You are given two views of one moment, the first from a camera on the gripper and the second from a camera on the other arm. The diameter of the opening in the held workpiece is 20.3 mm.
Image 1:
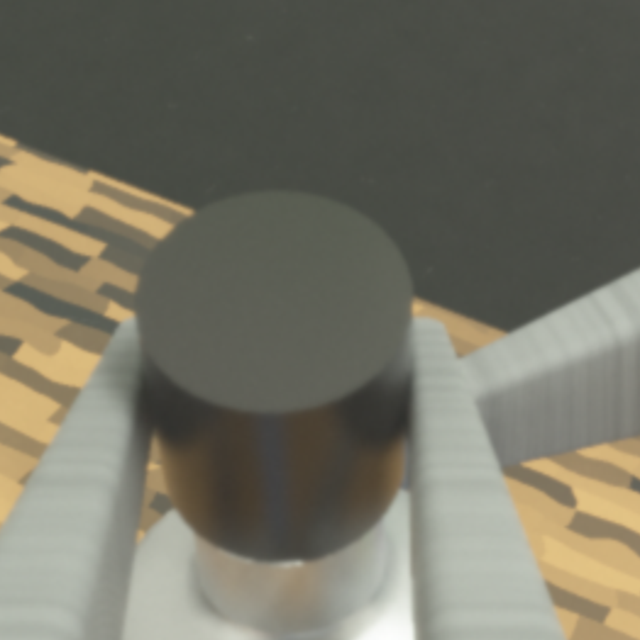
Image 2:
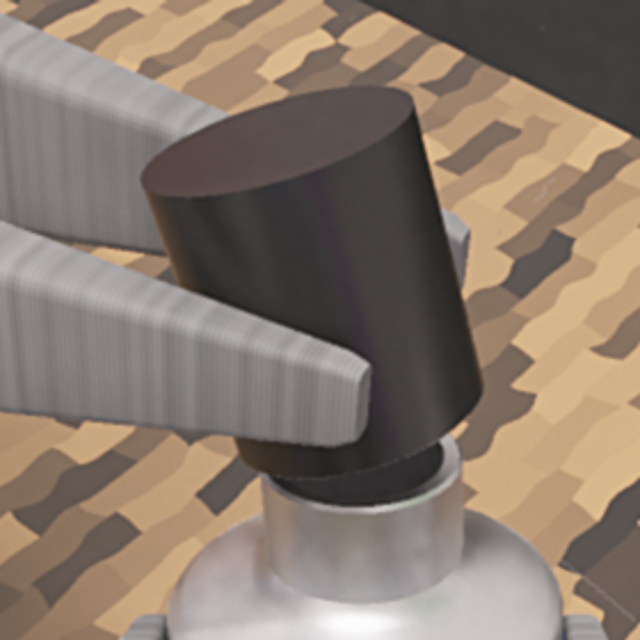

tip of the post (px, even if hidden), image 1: (285, 490)
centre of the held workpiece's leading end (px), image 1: (283, 457)
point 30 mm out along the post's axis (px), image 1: (263, 248)
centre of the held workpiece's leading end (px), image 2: (360, 413)
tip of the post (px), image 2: (361, 455)
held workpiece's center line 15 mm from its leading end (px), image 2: (313, 261)
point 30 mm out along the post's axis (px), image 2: (349, 136)
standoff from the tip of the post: 4.5 mm
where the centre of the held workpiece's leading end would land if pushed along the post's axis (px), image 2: (361, 455)
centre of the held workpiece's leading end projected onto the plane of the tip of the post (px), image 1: (286, 489)
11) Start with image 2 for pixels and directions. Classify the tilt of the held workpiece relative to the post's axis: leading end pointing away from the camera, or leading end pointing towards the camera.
towards
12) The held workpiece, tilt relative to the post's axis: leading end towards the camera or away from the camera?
towards
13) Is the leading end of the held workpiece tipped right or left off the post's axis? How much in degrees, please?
14 deg right
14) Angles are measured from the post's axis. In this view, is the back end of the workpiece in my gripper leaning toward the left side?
Yes
